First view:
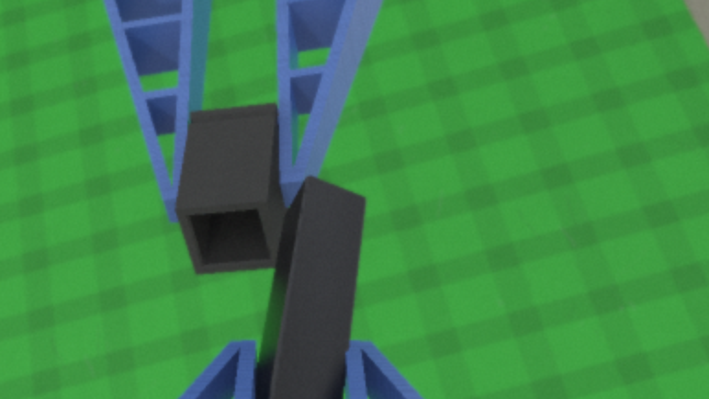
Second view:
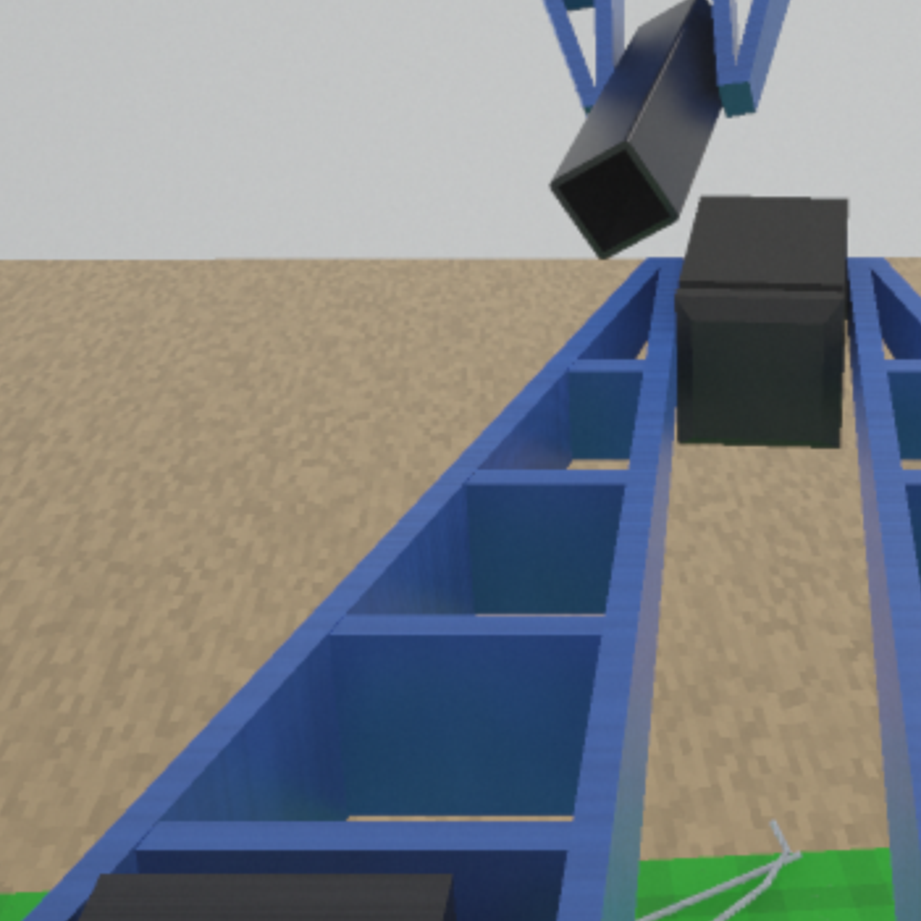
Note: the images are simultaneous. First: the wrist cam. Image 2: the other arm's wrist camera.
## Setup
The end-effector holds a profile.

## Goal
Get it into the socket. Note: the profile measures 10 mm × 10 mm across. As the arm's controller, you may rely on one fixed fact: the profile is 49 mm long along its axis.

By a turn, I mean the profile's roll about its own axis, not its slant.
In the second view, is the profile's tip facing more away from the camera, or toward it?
Toward
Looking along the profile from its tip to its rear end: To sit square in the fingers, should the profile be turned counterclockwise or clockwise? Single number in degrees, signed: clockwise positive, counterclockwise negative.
23
